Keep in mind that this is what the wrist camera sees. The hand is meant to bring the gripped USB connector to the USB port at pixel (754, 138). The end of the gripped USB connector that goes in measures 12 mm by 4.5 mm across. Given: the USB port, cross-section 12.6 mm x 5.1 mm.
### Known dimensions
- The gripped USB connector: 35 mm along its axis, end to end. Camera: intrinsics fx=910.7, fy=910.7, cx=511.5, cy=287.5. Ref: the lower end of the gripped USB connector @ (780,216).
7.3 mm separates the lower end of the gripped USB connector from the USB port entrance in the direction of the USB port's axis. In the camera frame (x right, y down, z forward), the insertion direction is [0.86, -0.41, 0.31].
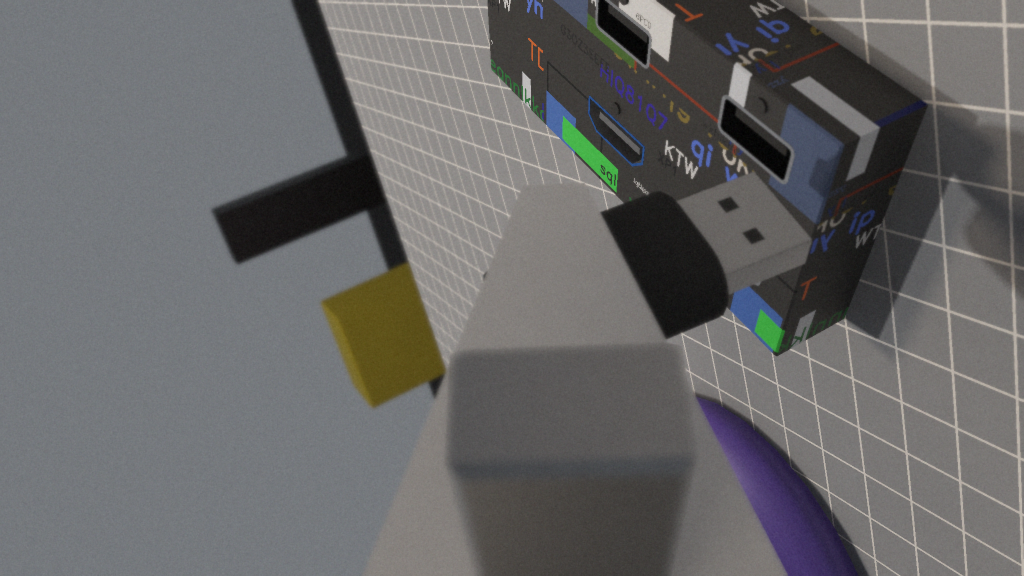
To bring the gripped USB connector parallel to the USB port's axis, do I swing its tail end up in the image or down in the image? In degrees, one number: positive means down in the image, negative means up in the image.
+4
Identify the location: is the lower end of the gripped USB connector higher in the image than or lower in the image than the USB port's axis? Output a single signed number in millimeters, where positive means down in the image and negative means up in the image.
+9.9
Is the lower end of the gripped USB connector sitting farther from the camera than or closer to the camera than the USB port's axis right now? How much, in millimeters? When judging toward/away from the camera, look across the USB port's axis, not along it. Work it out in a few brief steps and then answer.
Tip at (780,216), USB port at (754,138)
Gap along the axis ≈ 7.3 mm
Pushed straight in, it lands at (826,193)
Its miss has a component of 41.6 px closer to the camera
Scale that way ≈ 5.08 px/mm
Offset = 41.6 / 5.08 = 8.2 mm
Final answer: closer, 8.2 mm
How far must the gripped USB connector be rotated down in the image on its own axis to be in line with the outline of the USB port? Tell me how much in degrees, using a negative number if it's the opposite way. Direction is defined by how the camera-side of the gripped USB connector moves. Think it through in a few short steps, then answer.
Across its tip, its midline runs from (751,182) to (810,251)
Matched to the USB port, that would run from (751,184) to (810,250)
So it's rolled about 2° down in the image
Final answer: -2
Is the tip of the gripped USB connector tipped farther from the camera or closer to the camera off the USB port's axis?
closer
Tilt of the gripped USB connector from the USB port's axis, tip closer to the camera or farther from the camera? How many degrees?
closer, 7°
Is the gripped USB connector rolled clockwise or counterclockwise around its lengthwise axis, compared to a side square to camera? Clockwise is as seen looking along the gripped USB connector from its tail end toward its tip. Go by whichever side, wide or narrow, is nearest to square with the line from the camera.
counterclockwise
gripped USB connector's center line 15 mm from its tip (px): (667,260)
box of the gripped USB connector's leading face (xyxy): [749, 169, 814, 264]
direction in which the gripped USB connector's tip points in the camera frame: [0.91, -0.35, 0.20]
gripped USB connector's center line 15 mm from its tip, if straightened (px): (677,267)
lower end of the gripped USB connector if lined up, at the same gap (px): (709,159)
